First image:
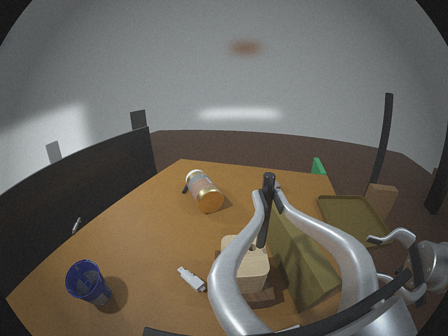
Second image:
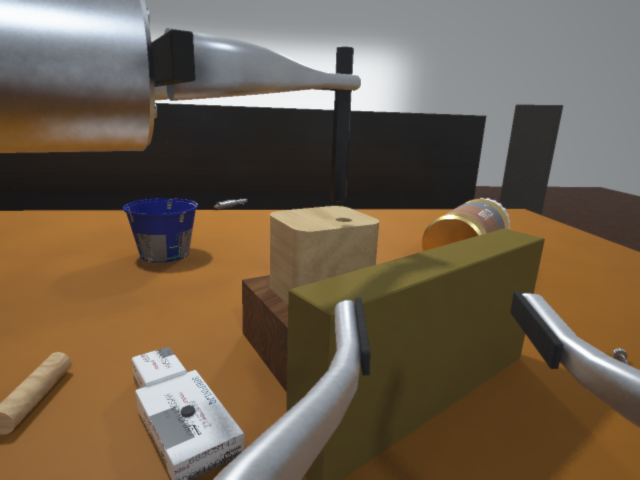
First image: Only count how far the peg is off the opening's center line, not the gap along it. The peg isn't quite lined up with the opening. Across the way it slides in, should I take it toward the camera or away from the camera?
away
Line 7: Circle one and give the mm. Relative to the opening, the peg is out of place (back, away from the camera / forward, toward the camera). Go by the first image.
Forward, toward the camera, 6.1 mm
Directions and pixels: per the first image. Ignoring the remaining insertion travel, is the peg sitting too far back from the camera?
No.
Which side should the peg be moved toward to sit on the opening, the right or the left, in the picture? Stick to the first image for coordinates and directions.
left
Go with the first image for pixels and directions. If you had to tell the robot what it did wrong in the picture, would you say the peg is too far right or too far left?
I'd say it's too far right.
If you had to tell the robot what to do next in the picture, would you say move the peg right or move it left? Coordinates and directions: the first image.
I'd say move it left.
